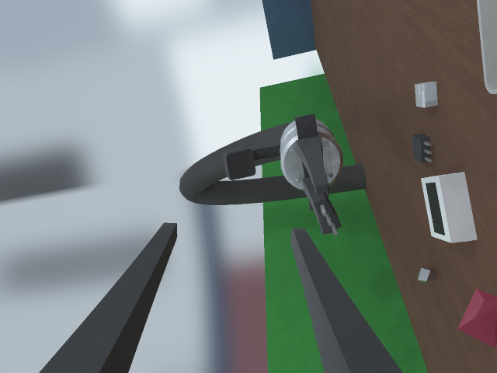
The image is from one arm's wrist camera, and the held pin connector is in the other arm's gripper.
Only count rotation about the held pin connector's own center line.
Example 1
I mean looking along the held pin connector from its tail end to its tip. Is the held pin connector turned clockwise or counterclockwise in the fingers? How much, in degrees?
clockwise, 19 degrees
